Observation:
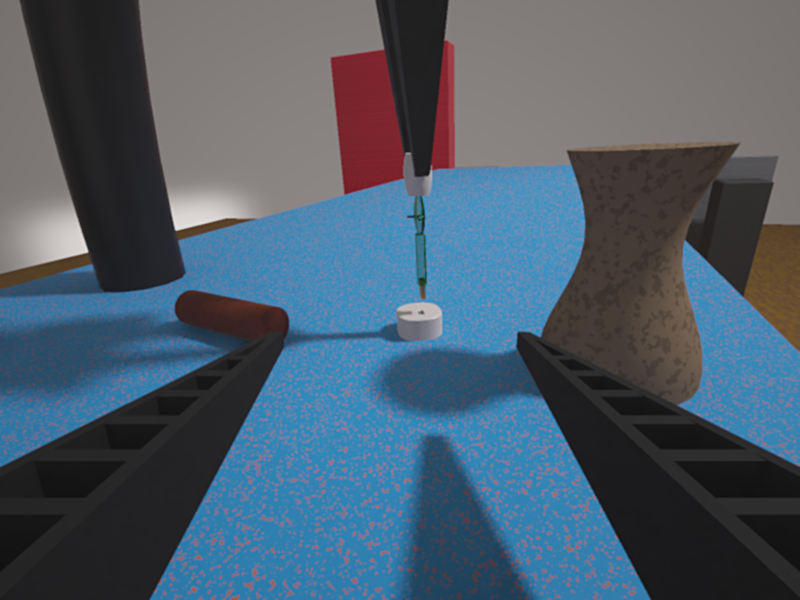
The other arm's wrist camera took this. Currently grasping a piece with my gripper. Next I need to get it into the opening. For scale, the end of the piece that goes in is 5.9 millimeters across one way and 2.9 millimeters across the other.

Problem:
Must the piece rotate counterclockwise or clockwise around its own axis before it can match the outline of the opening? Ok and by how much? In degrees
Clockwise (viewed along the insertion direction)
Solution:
Unclear from this view: somewhere between 18.0° clockwise and 27.0° counterclockwise. I'd look again from closer, or from another side.
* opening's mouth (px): (420, 312)
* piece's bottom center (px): (422, 298)
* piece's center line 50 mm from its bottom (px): (419, 209)
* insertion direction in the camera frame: [0.06, 0.93, 0.37]
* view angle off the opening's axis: 67.6°
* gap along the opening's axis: 8.9 mm
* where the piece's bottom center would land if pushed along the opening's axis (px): (423, 312)
